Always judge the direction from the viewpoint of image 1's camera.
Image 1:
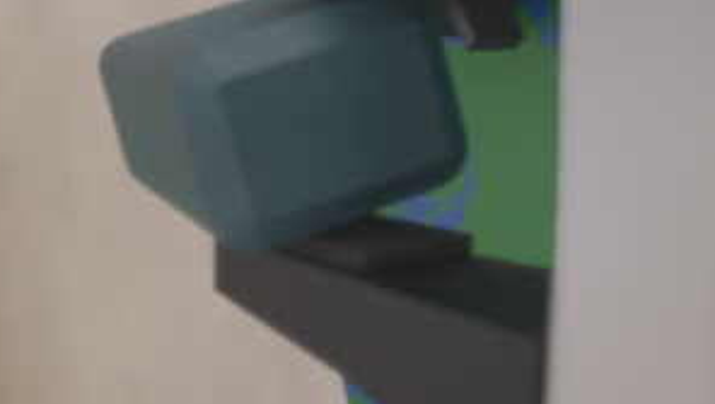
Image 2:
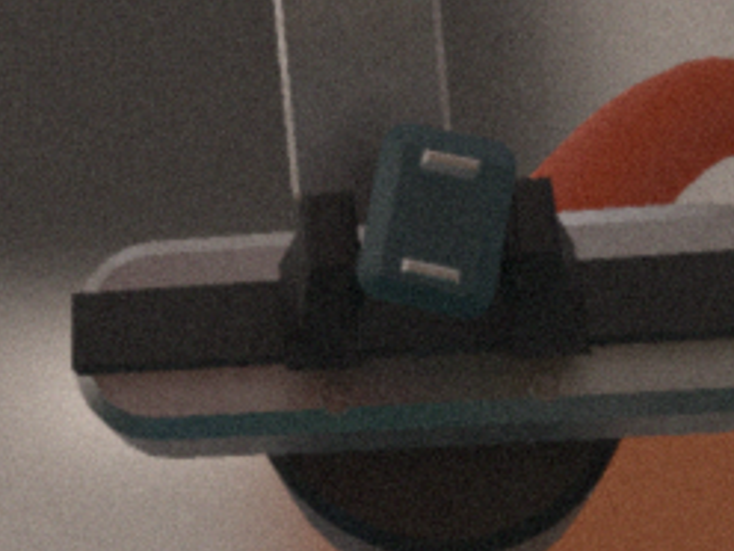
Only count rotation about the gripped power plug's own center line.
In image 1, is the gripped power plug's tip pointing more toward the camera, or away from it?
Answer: Away
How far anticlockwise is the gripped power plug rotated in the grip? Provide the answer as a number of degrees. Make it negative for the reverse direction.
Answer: 17
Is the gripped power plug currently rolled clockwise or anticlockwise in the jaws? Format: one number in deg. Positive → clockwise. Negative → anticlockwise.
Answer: -17
